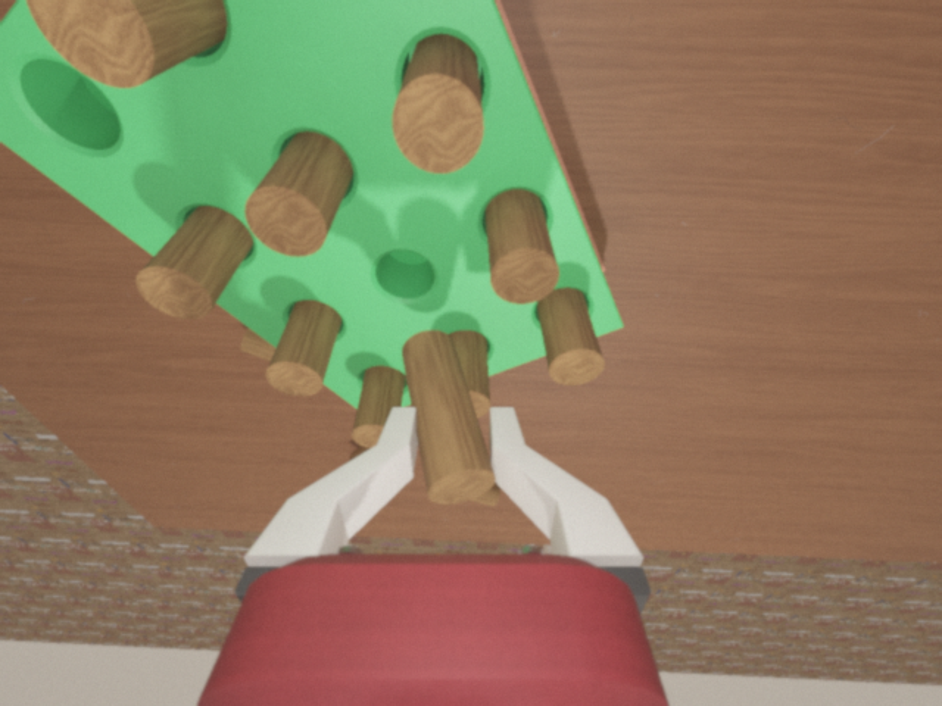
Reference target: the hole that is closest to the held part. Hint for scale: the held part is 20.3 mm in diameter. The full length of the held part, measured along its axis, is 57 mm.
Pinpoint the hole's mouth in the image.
[404, 278]
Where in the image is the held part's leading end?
[428, 349]
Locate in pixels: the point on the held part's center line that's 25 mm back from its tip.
[440, 400]
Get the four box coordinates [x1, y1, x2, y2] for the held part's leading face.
[401, 329, 453, 367]
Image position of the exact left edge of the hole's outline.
[374, 274]
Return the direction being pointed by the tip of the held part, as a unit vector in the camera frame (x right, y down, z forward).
[-0.24, -0.71, 0.67]
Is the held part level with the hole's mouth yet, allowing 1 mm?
No
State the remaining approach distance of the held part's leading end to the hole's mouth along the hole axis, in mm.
21.8 mm
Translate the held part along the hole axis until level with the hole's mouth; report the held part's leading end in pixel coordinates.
[431, 311]
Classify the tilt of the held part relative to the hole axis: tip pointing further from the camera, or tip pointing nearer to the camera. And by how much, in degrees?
Further, 3 deg
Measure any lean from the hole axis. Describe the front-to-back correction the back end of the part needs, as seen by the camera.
Leaning away from the camera
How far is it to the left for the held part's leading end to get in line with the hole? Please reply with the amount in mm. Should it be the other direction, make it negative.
12.0
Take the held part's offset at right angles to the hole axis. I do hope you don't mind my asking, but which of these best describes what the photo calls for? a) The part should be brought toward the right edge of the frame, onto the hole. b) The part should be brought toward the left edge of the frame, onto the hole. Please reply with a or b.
b
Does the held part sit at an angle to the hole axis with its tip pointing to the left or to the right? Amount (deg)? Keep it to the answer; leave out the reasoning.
Left, 13 deg
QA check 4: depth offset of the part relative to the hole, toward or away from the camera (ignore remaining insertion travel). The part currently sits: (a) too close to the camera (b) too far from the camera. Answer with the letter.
b
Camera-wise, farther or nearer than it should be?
Farther
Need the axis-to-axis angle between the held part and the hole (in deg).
13 deg
